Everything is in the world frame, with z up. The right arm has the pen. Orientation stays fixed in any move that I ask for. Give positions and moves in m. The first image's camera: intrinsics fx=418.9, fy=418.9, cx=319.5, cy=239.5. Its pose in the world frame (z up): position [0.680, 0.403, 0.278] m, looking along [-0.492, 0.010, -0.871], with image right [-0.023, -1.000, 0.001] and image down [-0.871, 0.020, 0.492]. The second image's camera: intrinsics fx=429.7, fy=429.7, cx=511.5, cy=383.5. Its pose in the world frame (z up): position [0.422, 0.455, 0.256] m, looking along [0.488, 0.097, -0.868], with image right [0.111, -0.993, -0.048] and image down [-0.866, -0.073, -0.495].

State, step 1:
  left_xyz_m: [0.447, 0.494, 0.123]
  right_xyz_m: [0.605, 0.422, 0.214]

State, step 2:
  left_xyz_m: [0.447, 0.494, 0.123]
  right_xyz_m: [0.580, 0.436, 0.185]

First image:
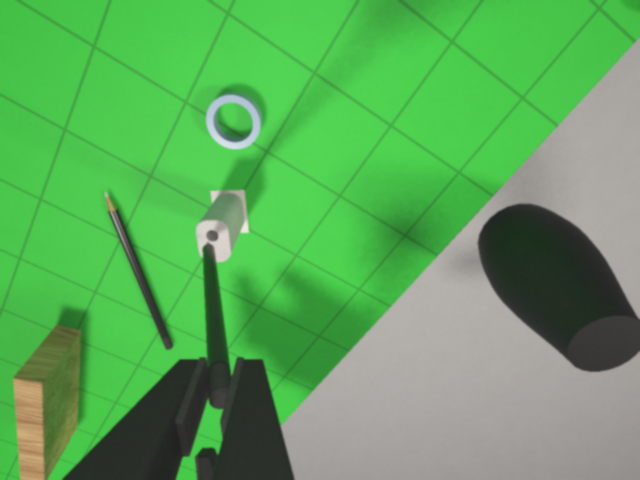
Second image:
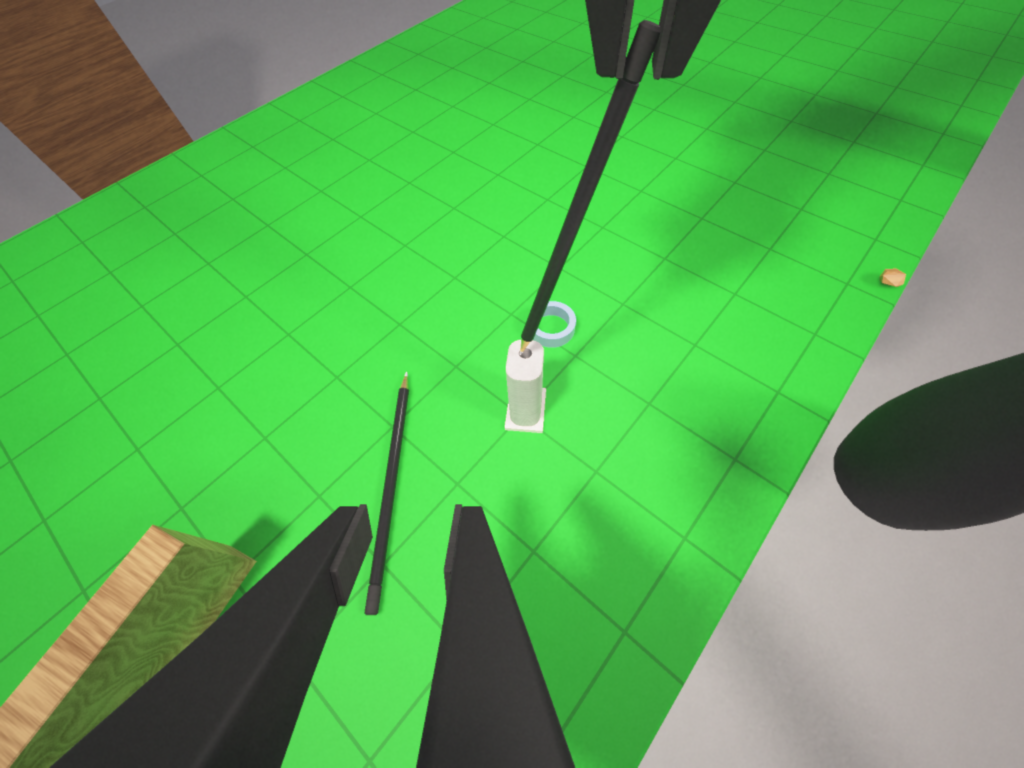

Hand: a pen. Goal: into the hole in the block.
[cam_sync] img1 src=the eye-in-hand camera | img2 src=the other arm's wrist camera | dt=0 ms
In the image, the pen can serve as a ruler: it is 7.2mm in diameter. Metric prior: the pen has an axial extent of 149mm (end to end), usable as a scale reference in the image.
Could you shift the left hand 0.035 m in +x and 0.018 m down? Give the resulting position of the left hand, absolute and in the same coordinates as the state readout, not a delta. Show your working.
Now at [0.447, 0.494, 0.123]
Move by [0.035, 0.000, -0.018]
x: 0.447 + 0.035 = 0.482
y: 0.494 + 0.000 = 0.494
z: 0.123 - 0.018 = 0.105
Answer: [0.482, 0.494, 0.105]
